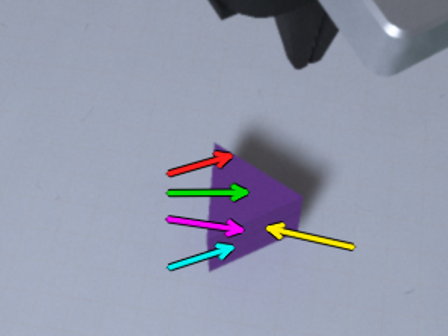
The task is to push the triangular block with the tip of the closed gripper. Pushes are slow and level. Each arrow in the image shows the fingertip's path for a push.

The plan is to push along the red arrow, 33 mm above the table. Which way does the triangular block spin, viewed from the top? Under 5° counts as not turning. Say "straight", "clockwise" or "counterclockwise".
clockwise
